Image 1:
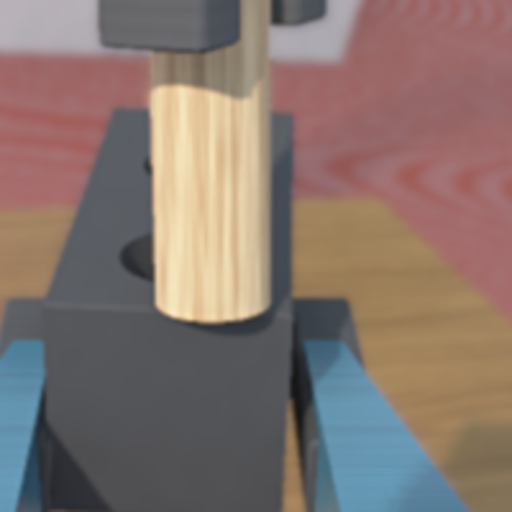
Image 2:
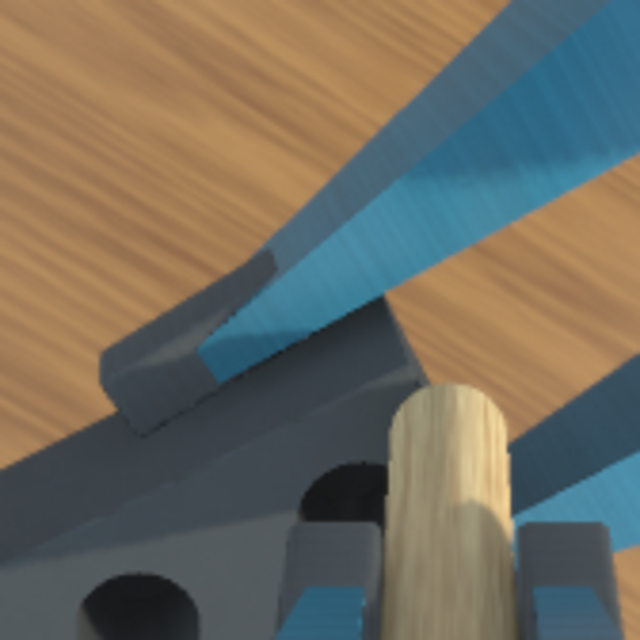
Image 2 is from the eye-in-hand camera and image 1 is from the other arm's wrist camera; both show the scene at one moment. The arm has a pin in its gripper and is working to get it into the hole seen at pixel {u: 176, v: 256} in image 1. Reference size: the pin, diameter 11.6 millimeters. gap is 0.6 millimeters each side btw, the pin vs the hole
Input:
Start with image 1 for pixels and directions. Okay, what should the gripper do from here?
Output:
Swing the pin's rear end 10.4° towards the camera, pivoting on its tip. Shift the pin 3.9 mm left and 12.5 mm away from the camera. Then slide it straight in.
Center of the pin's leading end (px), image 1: (213, 301)
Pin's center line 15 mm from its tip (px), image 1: (211, 158)
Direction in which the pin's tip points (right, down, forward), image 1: [0.02, 0.96, 0.26]
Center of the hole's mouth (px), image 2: (359, 519)
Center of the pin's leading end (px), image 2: (448, 434)
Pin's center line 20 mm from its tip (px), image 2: (448, 539)
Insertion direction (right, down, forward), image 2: [-0.14, -0.35, 0.93]
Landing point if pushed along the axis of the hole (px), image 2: (446, 429)
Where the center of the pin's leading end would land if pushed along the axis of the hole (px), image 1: (213, 313)
